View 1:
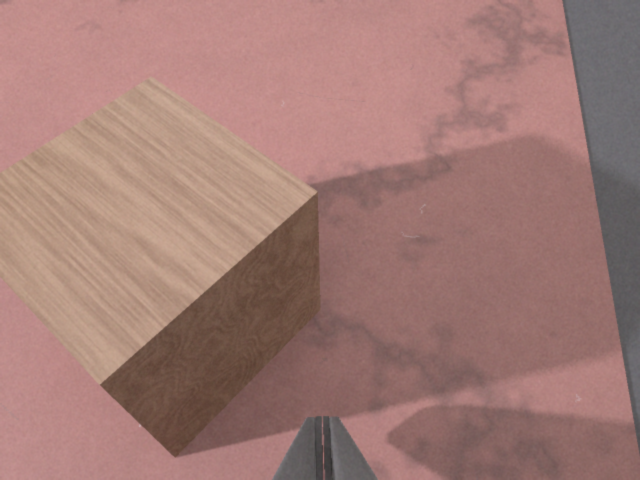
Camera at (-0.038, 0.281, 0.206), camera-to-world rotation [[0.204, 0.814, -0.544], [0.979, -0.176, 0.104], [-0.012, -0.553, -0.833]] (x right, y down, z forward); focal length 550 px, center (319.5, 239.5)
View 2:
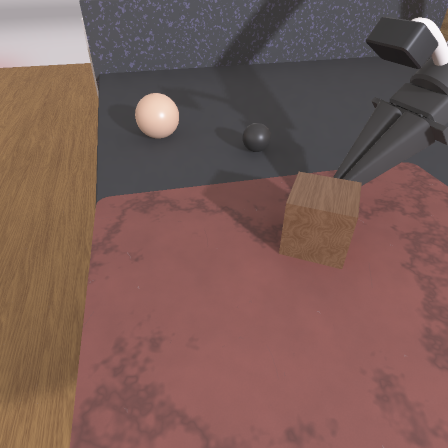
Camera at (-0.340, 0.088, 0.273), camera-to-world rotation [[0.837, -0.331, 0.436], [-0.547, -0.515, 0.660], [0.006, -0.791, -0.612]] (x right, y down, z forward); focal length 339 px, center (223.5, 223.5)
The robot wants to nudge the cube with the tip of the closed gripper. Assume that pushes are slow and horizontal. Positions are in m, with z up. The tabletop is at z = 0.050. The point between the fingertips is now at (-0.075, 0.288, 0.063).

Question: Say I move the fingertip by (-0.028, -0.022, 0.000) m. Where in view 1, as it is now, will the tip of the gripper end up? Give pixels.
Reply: (226, 345)

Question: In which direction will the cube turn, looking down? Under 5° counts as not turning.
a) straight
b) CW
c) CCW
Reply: a
